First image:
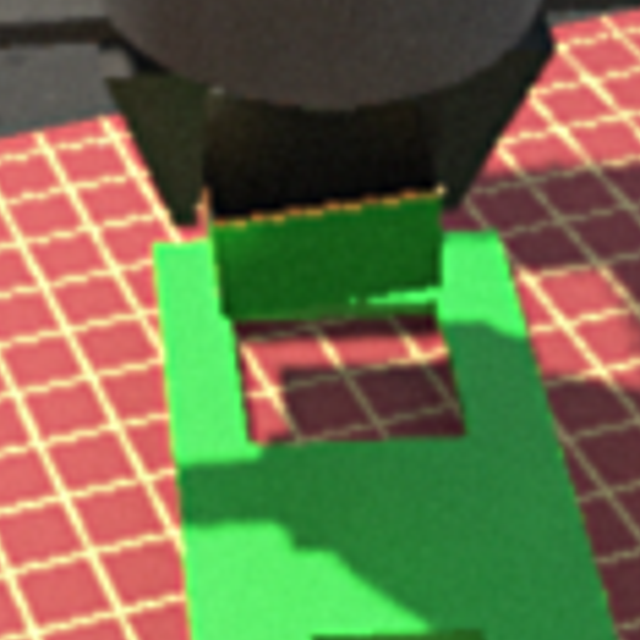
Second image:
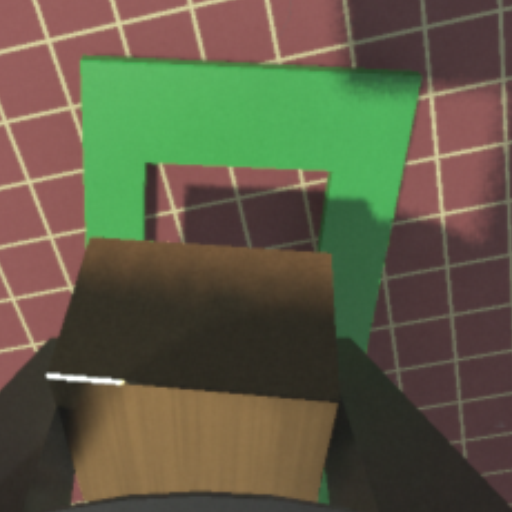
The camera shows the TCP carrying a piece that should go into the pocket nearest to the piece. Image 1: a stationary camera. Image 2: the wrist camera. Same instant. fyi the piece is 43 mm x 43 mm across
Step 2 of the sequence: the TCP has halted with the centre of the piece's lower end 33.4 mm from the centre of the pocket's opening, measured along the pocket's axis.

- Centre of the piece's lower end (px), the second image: [209, 317]
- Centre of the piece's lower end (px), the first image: [313, 219]

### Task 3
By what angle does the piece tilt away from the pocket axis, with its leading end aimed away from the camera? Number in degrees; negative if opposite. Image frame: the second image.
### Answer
-14

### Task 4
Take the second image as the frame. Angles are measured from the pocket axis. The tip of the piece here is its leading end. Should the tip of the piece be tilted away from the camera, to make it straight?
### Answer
Yes
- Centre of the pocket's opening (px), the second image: [232, 246]
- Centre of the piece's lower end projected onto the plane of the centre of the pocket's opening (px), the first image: [311, 355]
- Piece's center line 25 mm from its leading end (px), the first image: [307, 135]
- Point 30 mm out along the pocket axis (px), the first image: [347, 247]
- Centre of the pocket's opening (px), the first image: [345, 369]
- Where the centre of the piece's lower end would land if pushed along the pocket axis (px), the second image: [208, 228]

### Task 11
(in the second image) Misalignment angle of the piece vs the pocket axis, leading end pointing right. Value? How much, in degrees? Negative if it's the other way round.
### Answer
7

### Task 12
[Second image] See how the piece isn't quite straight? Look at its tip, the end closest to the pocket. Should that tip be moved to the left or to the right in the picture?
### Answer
Left
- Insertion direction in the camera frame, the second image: [0.00, -0.43, 0.90]

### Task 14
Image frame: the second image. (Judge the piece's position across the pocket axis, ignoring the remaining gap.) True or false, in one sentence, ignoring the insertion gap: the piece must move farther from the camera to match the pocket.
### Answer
True, it must move farther from the camera.
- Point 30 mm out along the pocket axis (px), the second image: [238, 326]

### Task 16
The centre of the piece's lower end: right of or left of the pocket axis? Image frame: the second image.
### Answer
Left

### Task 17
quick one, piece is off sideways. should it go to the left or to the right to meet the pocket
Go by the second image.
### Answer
to the right
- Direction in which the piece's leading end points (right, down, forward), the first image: [0.14, 0.73, 0.67]

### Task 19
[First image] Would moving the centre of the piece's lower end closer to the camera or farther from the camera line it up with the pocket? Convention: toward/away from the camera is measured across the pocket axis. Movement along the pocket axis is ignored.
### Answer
Closer

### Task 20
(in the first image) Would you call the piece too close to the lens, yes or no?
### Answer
No

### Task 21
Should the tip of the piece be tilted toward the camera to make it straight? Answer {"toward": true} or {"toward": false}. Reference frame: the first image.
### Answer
{"toward": true}
